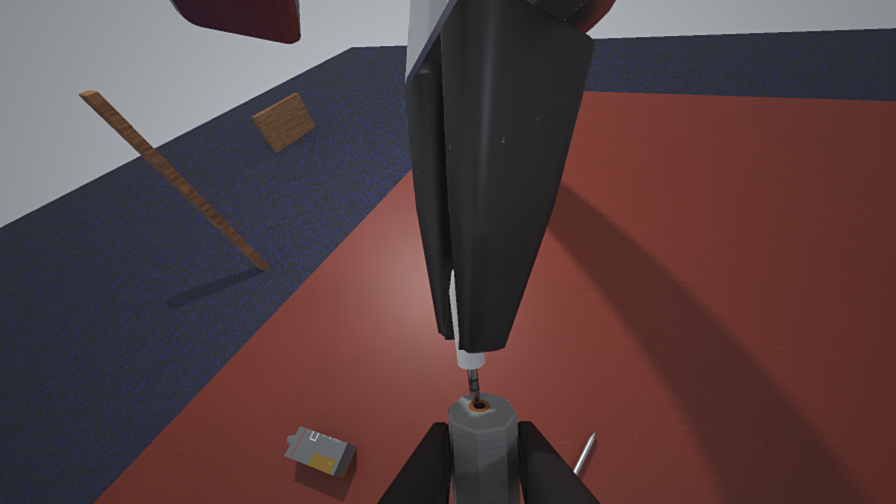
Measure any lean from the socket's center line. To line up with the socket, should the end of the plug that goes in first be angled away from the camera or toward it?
toward

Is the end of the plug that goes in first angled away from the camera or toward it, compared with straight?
away

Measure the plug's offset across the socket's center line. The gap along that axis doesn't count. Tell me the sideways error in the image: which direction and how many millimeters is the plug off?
Left, 1.2 mm

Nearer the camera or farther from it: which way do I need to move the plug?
Nearer the camera.

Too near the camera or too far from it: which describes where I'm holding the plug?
Too far from it.

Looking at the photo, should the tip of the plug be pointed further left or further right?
It should be pointed further left.

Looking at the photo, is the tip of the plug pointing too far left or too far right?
It's pointing too far right.
